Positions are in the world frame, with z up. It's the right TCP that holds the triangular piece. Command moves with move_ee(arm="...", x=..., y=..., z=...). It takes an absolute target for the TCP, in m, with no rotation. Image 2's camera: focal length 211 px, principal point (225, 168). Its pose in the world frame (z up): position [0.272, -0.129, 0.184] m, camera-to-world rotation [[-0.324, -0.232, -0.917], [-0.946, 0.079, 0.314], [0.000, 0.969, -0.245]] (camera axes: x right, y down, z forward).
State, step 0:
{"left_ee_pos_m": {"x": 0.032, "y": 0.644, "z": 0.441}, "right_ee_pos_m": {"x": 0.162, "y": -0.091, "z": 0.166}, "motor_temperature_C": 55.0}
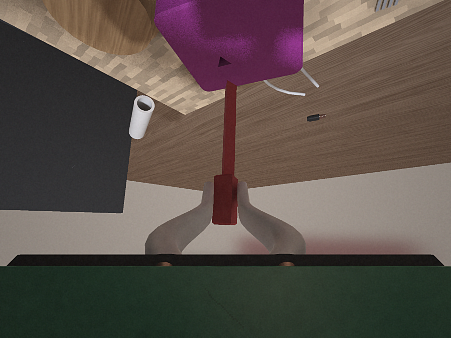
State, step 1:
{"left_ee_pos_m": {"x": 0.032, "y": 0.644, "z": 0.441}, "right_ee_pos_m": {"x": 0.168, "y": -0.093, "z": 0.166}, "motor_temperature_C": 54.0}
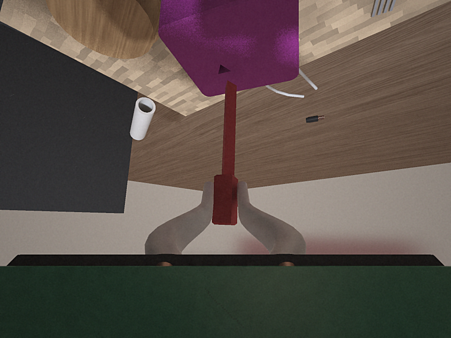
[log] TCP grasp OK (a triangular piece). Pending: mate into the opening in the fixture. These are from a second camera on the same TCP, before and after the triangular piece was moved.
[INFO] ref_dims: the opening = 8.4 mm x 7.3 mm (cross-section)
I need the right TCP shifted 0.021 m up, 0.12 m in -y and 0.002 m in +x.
move_ee(arm="right", x=0.170, y=-0.213, z=0.187)
